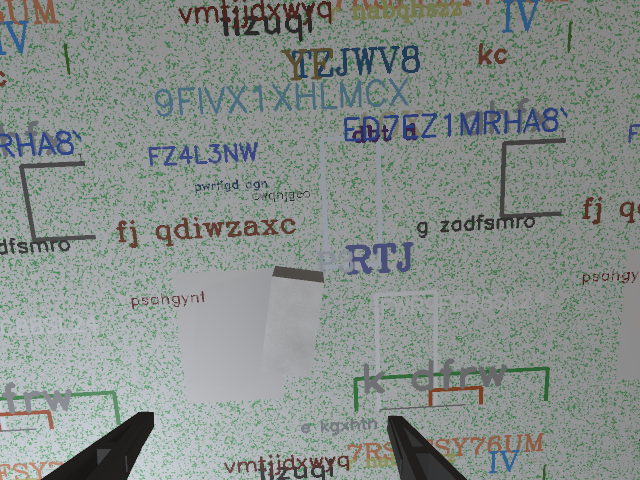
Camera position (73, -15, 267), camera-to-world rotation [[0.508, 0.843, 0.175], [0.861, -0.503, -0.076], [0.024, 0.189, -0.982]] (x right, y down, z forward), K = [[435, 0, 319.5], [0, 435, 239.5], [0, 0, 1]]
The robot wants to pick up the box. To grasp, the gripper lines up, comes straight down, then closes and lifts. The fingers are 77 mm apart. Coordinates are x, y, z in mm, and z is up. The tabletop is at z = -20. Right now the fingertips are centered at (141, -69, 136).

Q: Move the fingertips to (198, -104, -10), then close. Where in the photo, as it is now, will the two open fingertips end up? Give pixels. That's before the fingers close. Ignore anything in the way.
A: (235, 380) and (346, 382)

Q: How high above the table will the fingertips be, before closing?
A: 10 mm

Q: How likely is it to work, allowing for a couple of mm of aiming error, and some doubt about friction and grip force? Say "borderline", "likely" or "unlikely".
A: unlikely

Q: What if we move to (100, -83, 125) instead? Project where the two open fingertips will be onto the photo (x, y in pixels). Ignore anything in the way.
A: (63, 326) and (290, 331)

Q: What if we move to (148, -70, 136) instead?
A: (164, 435) and (395, 438)
